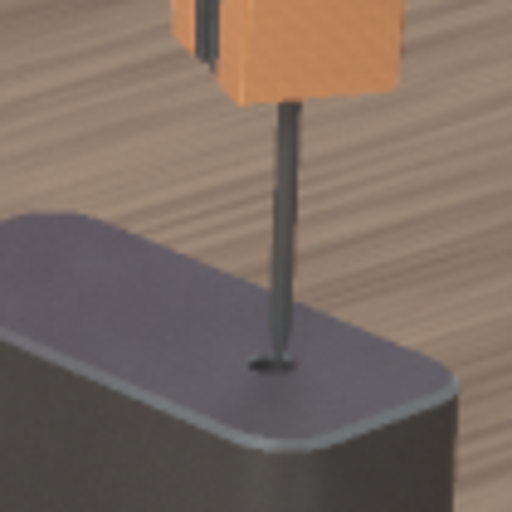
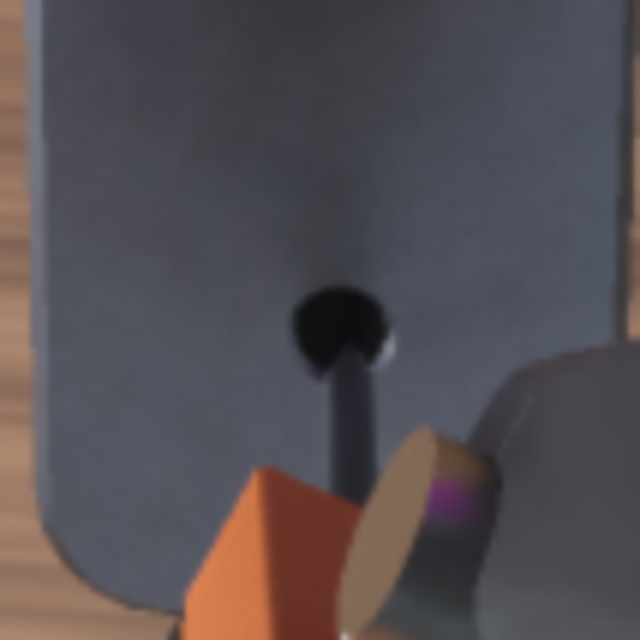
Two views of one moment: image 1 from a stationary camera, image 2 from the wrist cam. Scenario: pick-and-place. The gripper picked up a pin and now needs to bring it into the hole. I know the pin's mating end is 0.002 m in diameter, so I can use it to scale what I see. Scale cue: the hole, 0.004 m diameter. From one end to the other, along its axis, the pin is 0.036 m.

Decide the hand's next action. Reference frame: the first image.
It's lined up and straight, so push it straight in.
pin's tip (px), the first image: (278, 361)
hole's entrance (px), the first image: (272, 363)
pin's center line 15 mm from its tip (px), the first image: (285, 202)
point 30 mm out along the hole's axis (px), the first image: (286, 42)
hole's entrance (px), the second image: (341, 335)
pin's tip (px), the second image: (350, 345)
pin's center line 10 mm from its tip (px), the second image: (352, 472)
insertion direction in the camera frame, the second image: [0.03, -0.23, 0.97]
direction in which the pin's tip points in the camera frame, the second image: [0.03, -0.23, 0.97]
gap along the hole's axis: 0 mm
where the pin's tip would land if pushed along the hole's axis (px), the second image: (350, 343)
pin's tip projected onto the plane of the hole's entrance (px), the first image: (278, 363)

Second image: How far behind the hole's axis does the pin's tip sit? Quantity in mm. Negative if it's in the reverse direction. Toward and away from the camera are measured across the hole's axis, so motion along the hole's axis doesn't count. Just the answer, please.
0

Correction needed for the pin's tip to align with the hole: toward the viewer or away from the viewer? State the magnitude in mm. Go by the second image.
0 mm
